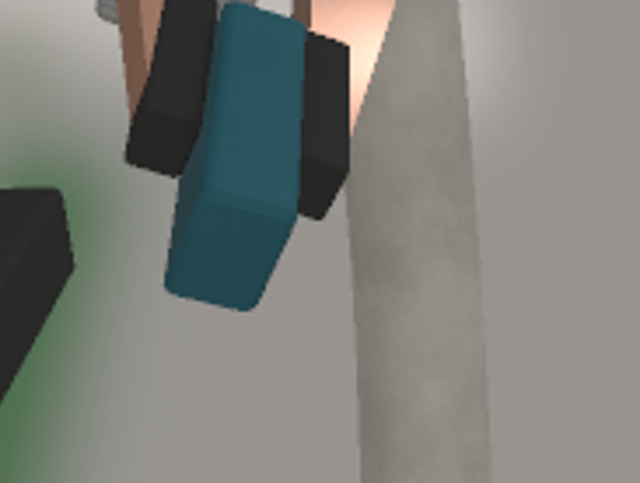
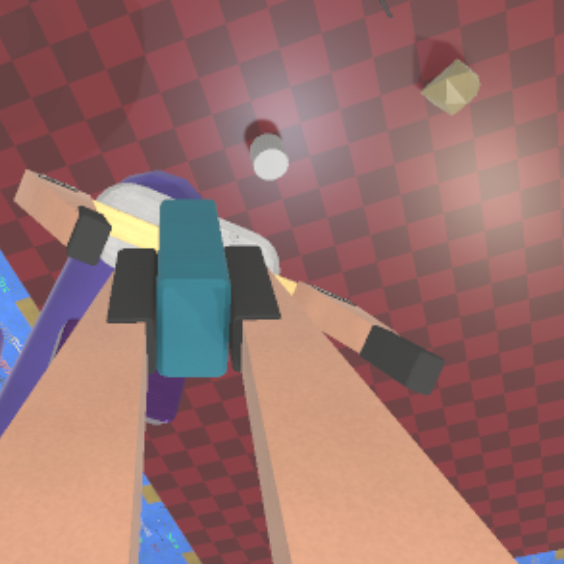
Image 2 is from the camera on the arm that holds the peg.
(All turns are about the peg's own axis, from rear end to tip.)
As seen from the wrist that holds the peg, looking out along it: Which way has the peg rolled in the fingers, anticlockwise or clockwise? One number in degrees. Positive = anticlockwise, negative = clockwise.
-2
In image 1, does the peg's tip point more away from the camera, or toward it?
toward
